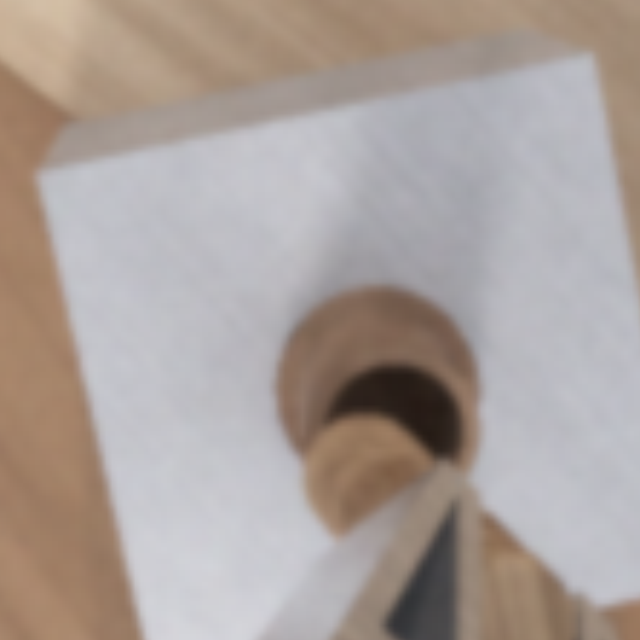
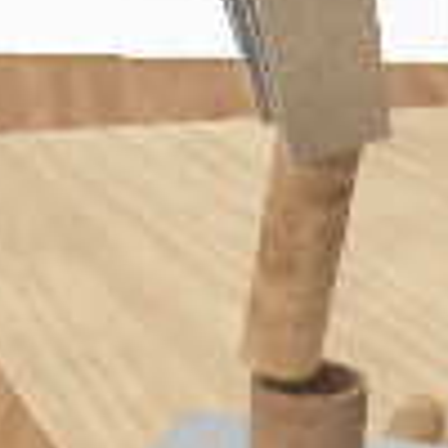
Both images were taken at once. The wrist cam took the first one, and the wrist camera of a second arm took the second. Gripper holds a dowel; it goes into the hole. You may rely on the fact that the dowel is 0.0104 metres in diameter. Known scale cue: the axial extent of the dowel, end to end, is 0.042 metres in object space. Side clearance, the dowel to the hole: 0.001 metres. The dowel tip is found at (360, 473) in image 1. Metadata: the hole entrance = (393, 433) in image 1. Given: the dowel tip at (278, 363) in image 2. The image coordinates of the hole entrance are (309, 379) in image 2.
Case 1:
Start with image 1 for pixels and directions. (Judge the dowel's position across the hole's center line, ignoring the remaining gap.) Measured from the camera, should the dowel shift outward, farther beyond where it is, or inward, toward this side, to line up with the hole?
Inward

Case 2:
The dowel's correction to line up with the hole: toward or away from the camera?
Toward

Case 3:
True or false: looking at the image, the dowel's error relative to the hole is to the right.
False

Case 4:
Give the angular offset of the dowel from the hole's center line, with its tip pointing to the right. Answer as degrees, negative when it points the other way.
-9

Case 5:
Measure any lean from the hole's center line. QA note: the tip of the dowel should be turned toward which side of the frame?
Right

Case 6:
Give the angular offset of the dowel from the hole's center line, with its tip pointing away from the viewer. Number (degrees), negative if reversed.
-3

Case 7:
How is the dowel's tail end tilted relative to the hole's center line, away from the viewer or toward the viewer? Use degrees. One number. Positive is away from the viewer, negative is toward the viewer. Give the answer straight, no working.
+3
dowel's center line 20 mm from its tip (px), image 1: (421, 541)
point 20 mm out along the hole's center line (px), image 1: (417, 497)
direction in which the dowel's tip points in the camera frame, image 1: [-0.29, -0.13, 0.95]
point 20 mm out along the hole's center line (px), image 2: (314, 230)
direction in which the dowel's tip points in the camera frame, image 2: [-0.19, 0.86, 0.48]
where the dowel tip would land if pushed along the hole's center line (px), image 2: (277, 380)
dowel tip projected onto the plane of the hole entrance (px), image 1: (358, 466)
